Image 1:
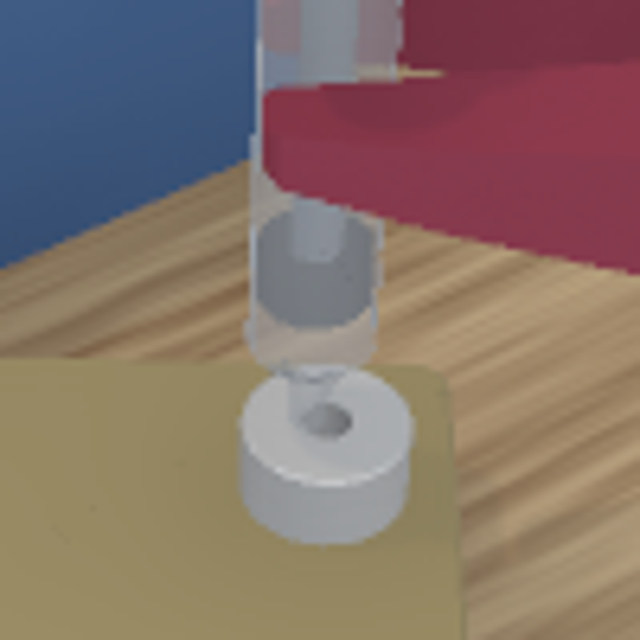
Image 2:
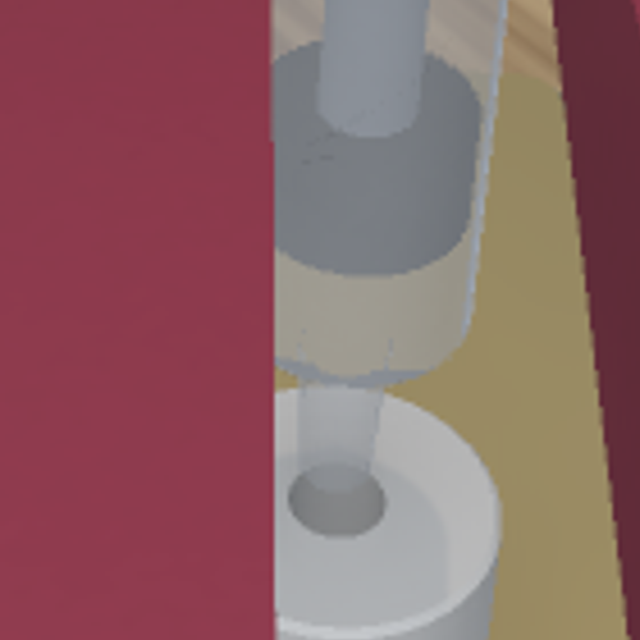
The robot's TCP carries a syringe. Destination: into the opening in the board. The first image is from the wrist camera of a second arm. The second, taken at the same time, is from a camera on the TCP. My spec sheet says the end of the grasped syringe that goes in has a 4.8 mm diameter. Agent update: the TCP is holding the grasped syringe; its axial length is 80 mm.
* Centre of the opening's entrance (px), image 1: (327, 420)
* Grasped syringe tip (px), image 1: (306, 418)
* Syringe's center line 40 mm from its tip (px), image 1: (323, 114)
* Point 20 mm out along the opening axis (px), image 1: (336, 276)
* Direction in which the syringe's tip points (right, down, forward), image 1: [0.02, 0.70, 0.72]
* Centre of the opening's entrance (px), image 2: (337, 500)
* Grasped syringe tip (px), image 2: (334, 465)
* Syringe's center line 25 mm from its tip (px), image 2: (369, 86)
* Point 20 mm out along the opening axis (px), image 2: (364, 200)
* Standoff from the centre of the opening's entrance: 0.4 mm
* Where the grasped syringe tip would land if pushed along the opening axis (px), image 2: (334, 470)
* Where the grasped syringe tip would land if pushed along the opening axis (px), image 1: (306, 421)
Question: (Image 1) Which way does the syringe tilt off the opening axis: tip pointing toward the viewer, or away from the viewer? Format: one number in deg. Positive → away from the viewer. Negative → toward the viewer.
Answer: 0
